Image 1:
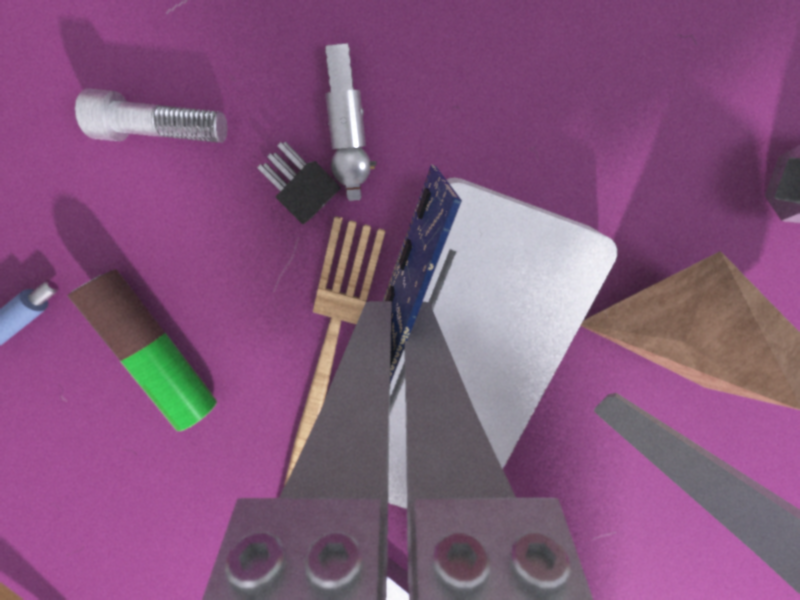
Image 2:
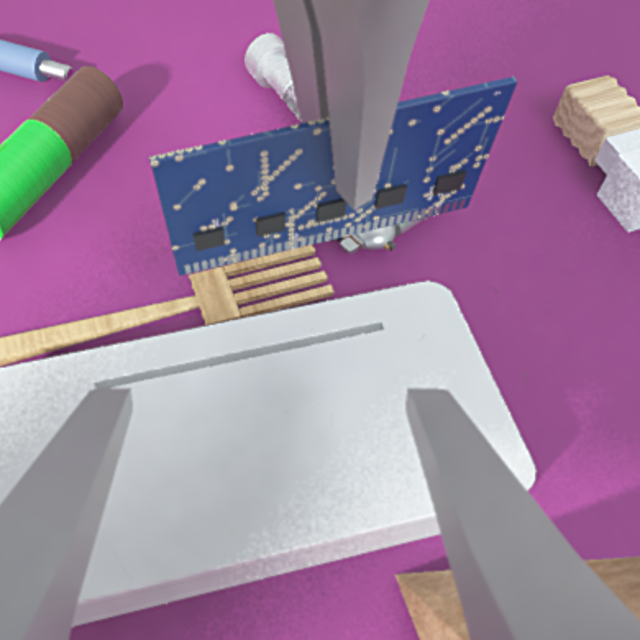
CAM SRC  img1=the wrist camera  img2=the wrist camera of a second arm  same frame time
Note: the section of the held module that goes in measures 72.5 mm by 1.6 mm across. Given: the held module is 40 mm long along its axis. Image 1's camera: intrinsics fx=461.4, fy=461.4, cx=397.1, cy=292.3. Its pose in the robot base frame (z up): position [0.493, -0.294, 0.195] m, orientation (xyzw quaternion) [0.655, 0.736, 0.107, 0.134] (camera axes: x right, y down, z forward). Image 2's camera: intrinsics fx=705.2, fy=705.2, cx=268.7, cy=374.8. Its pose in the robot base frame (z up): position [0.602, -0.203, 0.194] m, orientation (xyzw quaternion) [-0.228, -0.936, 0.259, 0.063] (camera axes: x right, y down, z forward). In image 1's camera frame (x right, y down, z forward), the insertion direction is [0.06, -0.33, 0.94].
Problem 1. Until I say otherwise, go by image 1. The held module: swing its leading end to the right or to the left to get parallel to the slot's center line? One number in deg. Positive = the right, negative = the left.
+6
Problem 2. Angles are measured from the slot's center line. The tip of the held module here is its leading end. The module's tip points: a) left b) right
a
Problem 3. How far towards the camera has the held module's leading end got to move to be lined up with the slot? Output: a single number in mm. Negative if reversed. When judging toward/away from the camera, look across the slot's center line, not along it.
-27.8
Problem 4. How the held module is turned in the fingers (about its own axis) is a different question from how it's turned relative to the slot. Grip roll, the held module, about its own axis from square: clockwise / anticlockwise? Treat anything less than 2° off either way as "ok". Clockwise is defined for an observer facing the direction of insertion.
clockwise
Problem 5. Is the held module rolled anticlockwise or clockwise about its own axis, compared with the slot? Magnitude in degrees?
1° anticlockwise
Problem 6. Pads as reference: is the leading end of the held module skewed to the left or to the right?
left
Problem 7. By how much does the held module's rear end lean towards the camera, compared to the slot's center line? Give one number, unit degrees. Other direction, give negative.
-4
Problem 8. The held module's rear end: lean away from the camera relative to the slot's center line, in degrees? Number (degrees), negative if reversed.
+4
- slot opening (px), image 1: x=414, y=344
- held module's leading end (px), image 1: x=391, y=283
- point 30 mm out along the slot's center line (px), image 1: x=412, y=389
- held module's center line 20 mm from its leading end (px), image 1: x=394, y=314
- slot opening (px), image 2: x=242, y=354
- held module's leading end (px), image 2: x=325, y=239
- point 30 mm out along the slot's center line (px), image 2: x=237, y=278
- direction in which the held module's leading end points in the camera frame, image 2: [0.01, 0.39, 0.92]
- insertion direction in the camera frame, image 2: [0.00, 0.51, 0.86]
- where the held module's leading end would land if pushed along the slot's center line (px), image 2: x=320, y=285
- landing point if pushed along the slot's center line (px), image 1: x=395, y=266
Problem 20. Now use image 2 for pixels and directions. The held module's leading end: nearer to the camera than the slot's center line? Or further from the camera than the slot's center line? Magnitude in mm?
22.2 mm further
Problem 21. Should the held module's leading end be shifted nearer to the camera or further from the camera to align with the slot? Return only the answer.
nearer
